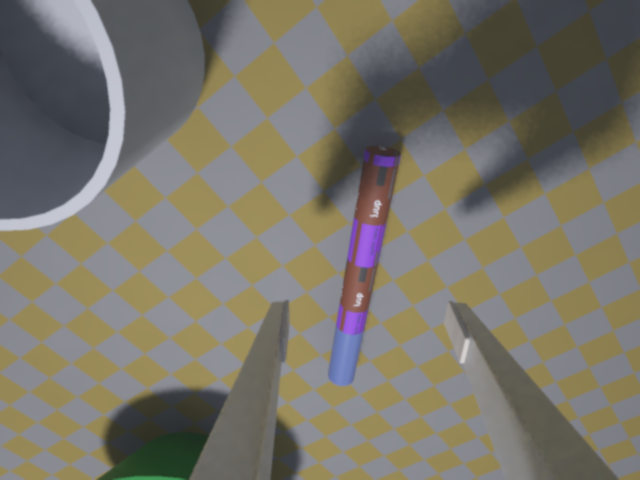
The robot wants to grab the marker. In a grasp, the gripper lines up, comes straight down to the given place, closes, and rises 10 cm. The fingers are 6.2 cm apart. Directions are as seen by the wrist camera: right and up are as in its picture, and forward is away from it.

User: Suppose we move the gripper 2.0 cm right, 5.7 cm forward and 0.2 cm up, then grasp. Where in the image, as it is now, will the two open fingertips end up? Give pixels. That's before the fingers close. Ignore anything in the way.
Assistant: [334, 289] and [449, 289]

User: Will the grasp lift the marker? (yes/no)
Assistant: yes
